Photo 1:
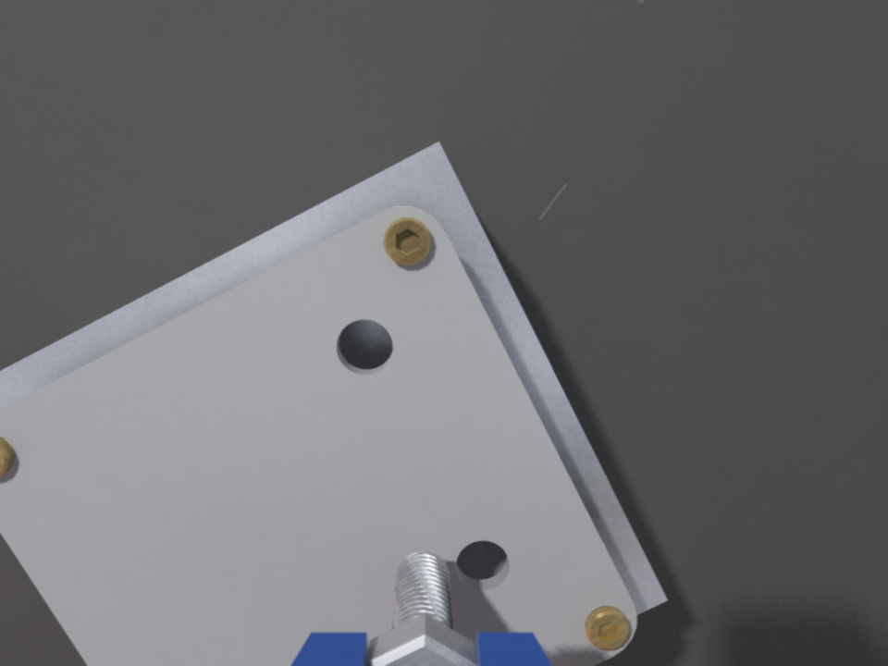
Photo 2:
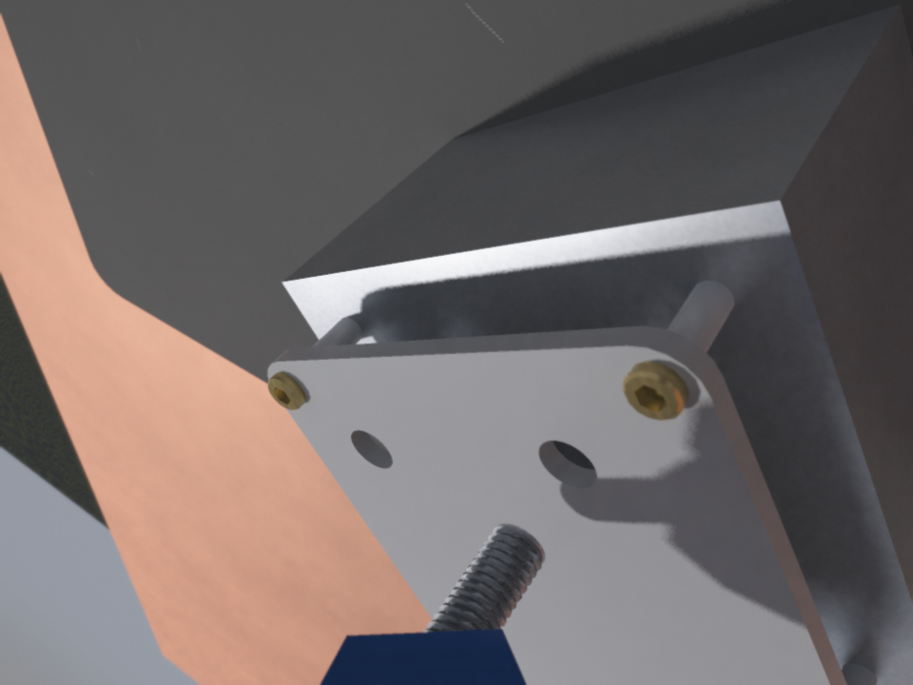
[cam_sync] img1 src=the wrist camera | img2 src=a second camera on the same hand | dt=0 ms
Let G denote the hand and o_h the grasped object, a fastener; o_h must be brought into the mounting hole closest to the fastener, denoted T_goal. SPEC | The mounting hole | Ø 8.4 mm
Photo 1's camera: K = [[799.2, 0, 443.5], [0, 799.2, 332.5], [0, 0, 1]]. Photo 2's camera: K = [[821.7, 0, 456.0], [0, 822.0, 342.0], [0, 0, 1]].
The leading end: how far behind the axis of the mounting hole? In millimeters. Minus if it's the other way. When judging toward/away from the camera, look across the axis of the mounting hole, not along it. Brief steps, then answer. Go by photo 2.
Photo 2: leading end at (520, 543), mounting hole at (567, 464)
Photo 1: leading end at (422, 575), mounting hole at (482, 565)
Let g be the gap along the axis, d the offset away from photo 2's camera, and s the offset to the right in photo 2
s ≈ 0.6 mm
In photo 2 it looks 12.0 mm out along the axis: 0.83 g + 0.56 d = 12.0
In photo 1 it looks -8.9 mm across the axis (right is positive): -0.89 d - 0.46 s = -8.9
Solving: g = 7.9 mm, d = 9.7 mm
=> +9.7
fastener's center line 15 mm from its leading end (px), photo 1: (422, 630)
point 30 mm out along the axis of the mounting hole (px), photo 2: (438, 657)
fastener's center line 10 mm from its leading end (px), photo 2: (481, 602)
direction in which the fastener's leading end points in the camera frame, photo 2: [0.54, -0.60, 0.59]
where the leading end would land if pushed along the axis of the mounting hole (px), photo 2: (549, 499)
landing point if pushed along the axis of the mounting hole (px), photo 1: (422, 550)
